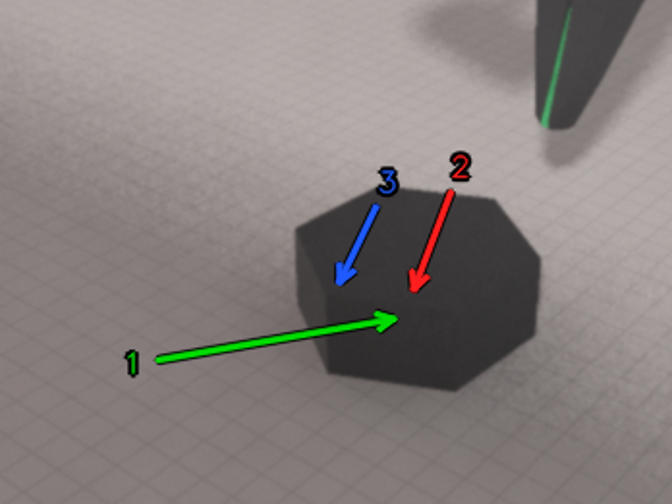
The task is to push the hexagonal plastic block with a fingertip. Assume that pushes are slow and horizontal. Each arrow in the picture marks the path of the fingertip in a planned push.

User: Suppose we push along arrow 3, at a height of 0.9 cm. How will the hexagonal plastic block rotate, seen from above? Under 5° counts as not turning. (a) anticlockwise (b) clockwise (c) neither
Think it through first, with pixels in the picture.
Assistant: The push goes from (376, 206) to (339, 281).
In the picture, it goes mostly down.
The center of mass is at (415, 282). Projected to the push's height, it's at (414, 292).
The push's line passes left of the center of mass.
Pushing down, left of the center of mass, turns it counterclockwise.
Answer: a
